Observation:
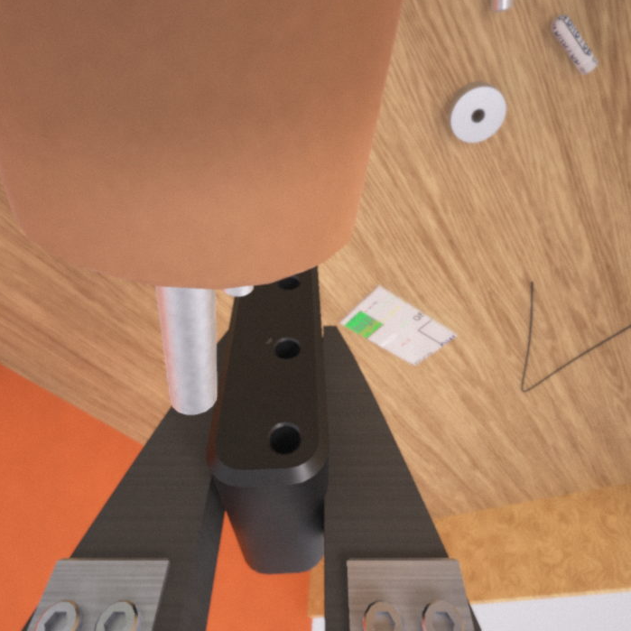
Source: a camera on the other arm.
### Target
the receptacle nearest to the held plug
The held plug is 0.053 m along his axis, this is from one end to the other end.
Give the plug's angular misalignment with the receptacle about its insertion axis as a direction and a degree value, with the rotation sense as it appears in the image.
clockwise 6 deg
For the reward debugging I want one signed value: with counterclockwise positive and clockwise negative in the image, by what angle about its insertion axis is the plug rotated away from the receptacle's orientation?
-6°
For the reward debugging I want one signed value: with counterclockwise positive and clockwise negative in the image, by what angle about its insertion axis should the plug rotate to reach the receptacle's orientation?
6°
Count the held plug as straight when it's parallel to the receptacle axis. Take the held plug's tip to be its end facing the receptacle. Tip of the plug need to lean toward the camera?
No
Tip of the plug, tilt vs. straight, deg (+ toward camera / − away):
2°
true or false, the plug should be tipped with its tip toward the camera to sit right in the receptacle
false
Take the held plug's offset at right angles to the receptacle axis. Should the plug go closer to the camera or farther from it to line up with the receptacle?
Farther
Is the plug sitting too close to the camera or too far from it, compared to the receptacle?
Too close
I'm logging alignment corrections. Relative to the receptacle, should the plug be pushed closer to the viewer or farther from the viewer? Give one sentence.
It should be pushed farther from the viewer.
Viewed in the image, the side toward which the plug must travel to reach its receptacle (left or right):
Right
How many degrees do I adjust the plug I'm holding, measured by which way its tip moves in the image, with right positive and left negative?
9°
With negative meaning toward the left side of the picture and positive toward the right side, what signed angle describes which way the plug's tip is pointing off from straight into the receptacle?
-9°
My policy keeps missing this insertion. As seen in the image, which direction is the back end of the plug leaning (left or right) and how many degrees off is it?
Right, 9 degrees
